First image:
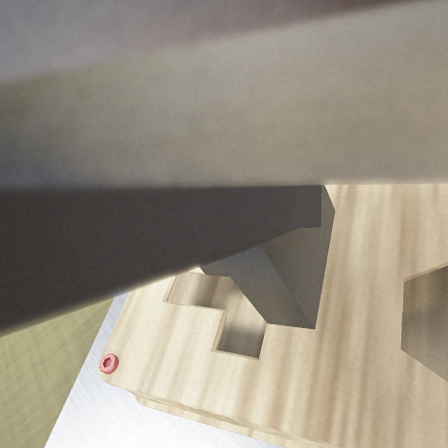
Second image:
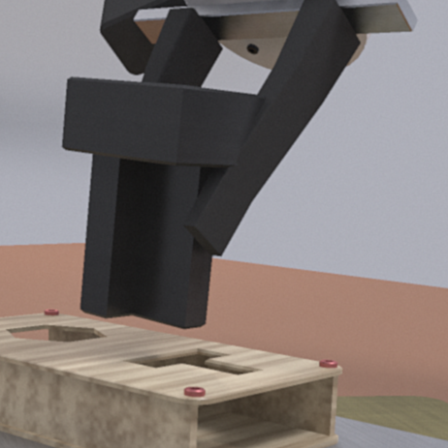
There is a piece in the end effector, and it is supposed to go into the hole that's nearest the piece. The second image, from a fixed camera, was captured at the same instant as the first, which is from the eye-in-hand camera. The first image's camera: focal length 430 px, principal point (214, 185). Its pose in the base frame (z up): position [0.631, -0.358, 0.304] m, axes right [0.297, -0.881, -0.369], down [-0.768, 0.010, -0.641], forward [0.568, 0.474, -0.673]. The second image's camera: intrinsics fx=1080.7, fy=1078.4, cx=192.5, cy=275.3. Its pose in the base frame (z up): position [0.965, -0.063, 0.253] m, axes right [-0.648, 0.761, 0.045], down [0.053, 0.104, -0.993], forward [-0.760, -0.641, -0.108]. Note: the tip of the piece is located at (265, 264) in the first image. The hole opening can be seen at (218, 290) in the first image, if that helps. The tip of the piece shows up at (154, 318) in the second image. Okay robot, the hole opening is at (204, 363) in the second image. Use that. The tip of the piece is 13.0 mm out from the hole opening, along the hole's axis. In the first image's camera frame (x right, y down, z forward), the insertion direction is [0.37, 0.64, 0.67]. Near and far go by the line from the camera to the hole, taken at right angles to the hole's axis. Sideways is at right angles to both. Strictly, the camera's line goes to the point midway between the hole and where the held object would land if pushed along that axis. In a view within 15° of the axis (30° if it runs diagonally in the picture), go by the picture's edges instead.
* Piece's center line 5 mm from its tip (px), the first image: (259, 255)
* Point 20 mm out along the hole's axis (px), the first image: (194, 258)
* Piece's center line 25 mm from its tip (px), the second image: (161, 247)
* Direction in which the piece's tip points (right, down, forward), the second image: [-0.10, 0.98, 0.15]
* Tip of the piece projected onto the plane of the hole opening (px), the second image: (153, 355)
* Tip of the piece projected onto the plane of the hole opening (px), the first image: (277, 285)

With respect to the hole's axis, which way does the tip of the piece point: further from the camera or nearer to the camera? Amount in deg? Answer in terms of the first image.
Nearer, 3 deg

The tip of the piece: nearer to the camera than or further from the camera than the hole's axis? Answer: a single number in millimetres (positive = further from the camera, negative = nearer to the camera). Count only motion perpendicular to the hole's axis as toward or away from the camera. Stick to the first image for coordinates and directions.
-11

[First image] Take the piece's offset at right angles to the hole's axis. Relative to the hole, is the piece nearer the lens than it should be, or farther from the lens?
Nearer

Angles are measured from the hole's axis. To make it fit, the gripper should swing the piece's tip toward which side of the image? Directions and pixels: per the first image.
Left

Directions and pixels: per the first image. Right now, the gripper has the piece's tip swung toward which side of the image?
Right

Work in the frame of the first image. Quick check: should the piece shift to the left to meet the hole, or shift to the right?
It should shift to the left.

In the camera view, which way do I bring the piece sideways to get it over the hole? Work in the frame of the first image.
To the left

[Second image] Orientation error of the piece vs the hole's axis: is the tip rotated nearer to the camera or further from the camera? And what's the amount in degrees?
Further, 2 deg

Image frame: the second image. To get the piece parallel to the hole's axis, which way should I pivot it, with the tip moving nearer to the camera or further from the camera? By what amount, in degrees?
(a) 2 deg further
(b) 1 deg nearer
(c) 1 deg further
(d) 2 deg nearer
d
